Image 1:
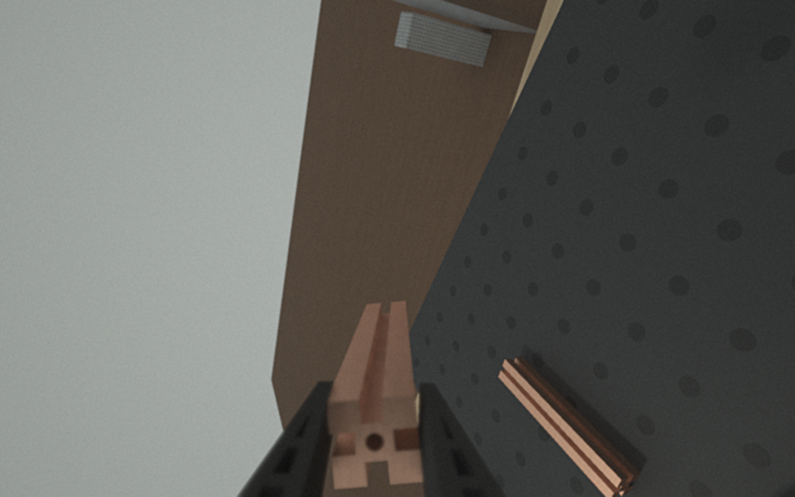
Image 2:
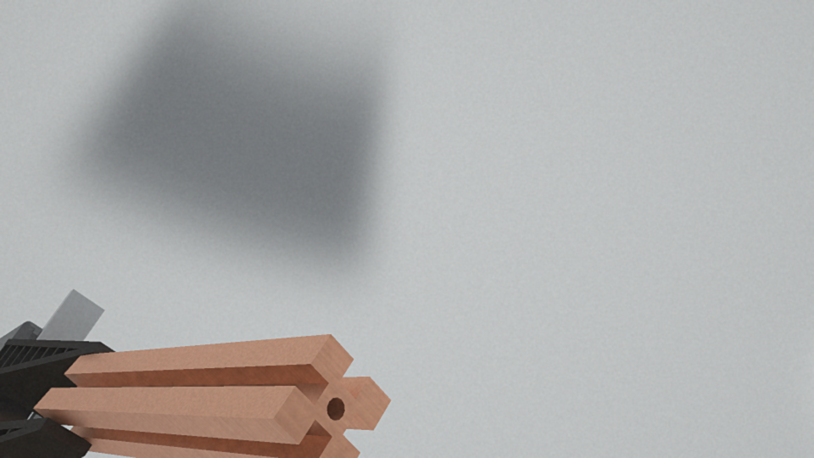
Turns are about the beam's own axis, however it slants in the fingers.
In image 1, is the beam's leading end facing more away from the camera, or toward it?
away
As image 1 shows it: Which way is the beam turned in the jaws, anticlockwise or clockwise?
anticlockwise
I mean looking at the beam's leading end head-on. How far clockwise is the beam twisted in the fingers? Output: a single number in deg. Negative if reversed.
7
